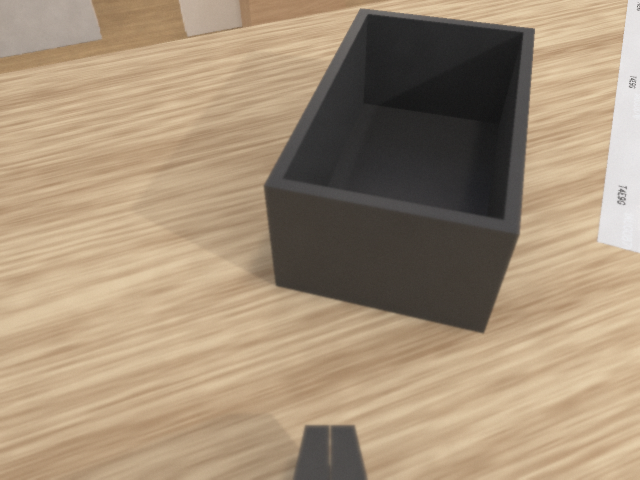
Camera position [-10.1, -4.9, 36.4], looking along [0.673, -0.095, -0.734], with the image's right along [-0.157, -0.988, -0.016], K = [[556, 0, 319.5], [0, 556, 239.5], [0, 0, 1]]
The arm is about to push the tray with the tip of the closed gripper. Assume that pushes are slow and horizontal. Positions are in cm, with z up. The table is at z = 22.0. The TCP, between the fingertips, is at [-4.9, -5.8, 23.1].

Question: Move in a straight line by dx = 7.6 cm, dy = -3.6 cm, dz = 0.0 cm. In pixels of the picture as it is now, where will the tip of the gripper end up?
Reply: [398, 217]

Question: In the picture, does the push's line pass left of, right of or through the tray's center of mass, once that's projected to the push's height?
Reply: Through it

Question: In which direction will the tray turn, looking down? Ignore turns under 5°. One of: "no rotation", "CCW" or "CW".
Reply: no rotation
